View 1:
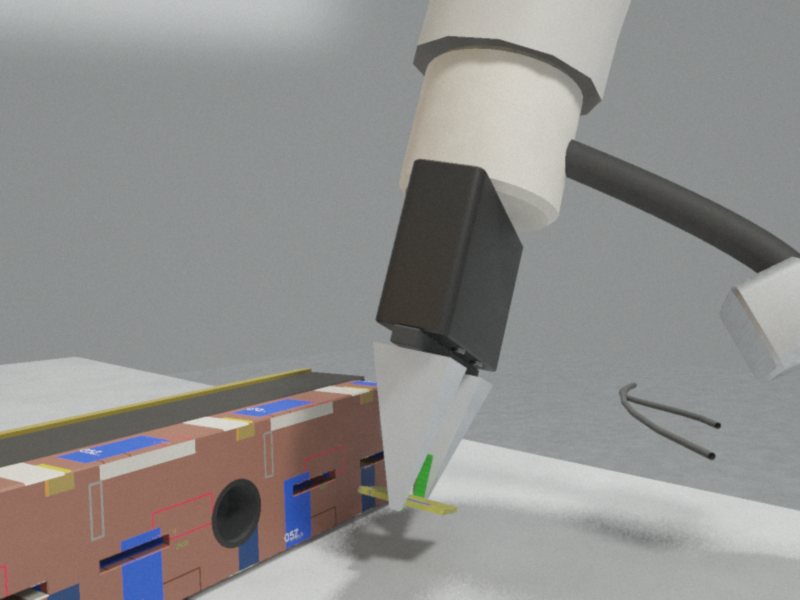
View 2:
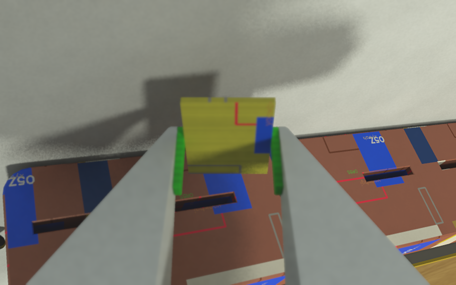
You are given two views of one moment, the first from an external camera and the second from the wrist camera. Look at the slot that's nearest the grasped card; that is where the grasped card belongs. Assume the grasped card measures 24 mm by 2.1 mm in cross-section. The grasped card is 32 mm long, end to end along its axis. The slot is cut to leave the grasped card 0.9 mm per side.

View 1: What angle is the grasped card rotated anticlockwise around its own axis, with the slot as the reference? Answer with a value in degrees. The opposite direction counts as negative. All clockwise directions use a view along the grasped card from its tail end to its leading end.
-17
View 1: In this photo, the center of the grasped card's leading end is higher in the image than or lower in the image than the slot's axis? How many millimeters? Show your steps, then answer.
Leading end at (368, 488), slot at (315, 482)
Gap along the axis ≈ 26.5 mm
Pushed straight in, it lands at (313, 479)
Its miss has a component of 2.9 px toward the top of the picture
Scale that way ≈ 2.63 px/mm
Offset = 2.9 / 2.63 = 1.1 mm
Final answer: 1.1 mm higher
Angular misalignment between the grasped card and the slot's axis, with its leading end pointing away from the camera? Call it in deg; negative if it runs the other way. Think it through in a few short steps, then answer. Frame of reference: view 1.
If it were straight, the grasped card would be seen about 55° from end-on
It's seen about 73° from end-on
Its tail end leans 73 - 55 = 18° further from the camera, so its leading end points nearer to the camera
Final answer: -18
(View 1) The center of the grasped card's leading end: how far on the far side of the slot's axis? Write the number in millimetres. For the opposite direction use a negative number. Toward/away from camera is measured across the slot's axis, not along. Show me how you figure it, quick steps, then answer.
View 1: leading end at (368, 488), slot at (315, 482)
View 2: leading end at (227, 171), slot at (202, 202)
Let g be the gap along the axis, d the offset away from view 1's camera, and s the offset downward in view 1
s ≈ -1.1 mm
In view 1 it looks 19.8 mm out along the axis: 0.78 g + 0.62 d = 19.8
In view 2 it looks 1.9 mm across the axis (right is positive): -0.92 d - 0.38 s = 1.9
Solving: g = 26.7 mm, d = -1.6 mm
Final answer: -1.6
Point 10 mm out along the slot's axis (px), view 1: (335, 486)
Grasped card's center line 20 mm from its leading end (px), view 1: (418, 502)
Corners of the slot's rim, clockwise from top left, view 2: (165, 202), (233, 192), (236, 201), (168, 212)
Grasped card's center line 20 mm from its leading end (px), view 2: (227, 130)
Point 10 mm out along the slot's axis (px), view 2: (209, 190)
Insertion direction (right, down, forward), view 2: [-0.29, 0.51, 0.81]
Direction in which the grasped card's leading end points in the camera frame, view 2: [0.00, 0.61, 0.79]
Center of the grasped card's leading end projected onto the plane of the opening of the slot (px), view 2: (206, 205)
